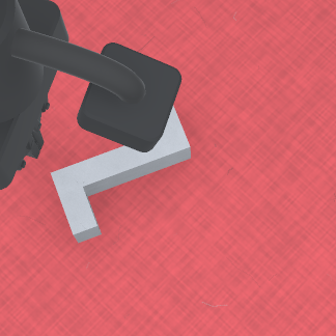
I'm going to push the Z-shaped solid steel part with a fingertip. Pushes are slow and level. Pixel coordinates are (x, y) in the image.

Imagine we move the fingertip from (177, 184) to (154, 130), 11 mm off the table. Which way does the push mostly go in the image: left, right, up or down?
up

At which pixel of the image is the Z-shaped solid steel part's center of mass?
(122, 165)

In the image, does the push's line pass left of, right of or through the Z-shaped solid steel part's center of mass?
Right of it

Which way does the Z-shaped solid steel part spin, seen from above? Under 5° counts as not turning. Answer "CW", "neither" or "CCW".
CCW
